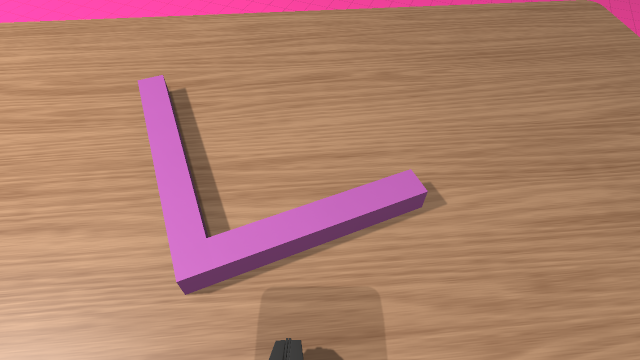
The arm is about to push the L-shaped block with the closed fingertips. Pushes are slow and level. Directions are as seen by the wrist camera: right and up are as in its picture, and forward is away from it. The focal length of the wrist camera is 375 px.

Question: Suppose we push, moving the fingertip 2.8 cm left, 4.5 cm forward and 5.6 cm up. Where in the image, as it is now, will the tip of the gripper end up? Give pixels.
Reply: (241, 197)

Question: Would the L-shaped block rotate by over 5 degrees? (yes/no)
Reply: no
